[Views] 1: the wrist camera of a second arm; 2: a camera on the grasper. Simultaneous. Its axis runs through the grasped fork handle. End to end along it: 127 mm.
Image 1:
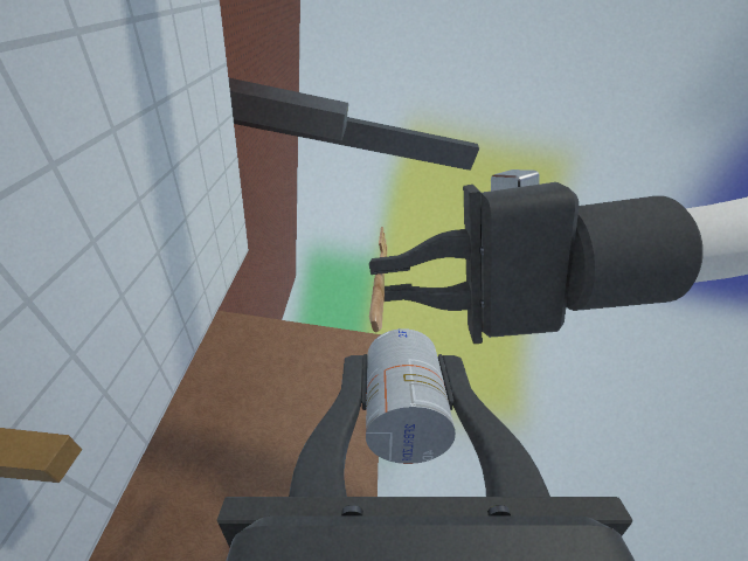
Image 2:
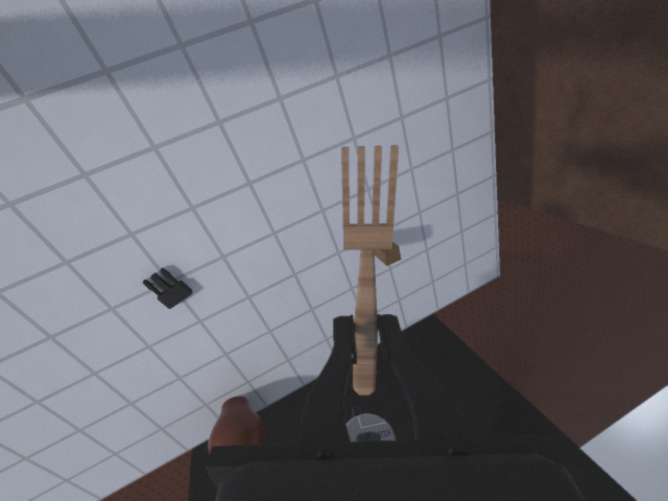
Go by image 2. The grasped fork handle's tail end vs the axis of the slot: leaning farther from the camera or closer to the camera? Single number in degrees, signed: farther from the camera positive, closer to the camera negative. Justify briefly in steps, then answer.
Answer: Leading end at [364, 392]
50 mm back along its center line: [365, 323]
If it were straight, that would be at [360, 319]
The difference has a component of 4.0 px closer to the camera
At about 1.45 px/mm, that's 4.0 / 1.45 = 2.8 mm
Its tail end leans asin(2.8 / 50) = 3° that way, so its leading end points farther from the camera
Answer: -3
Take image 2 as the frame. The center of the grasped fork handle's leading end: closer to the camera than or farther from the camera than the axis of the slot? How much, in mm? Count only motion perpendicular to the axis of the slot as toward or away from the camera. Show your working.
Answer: Image 2: leading end at [364, 392], slot at [368, 438]
Image 1: leading end at [375, 326], slot at [401, 354]
Let g be the gap along the axis, d the offset away from image 2's camera, and s the offset to the right in image 2
s ≈ -1.0 mm
In image 2 it looks 20.9 mm out along the axis: 0.51 g + 0.86 d = 20.9
In image 1 it looks 14.3 mm out along the axis: 0.68 g - 0.07 d - 0.73 s = 14.3
Solving: g = 21.2 mm, d = 11.8 mm
Answer: 11.8 mm farther
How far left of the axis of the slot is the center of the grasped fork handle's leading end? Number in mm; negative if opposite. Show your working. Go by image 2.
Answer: Leading end at [364, 392], slot at [368, 438]
Gap along the axis ≈ 21.3 mm
Pushed straight in, it lands at [365, 417]
Its miss has a component of 1.9 px left
Scale that way ≈ 1.81 px/mm
Offset = 1.9 / 1.81 = 1.0 mm
Answer: +1.0
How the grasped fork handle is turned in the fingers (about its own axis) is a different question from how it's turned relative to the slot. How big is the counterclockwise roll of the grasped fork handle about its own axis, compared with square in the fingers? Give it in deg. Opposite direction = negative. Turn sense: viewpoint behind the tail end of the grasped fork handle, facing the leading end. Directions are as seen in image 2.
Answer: -3
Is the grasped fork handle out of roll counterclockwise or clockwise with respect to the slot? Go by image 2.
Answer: Clockwise
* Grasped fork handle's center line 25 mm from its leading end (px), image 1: [377, 300]
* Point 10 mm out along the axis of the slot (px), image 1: [400, 339]
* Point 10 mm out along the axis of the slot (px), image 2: [367, 426]
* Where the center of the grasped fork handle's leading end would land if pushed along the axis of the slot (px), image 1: [375, 356]
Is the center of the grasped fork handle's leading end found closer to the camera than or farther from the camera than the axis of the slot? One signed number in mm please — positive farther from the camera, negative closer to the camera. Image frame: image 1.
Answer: +0.8
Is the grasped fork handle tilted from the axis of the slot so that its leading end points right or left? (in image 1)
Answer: Left
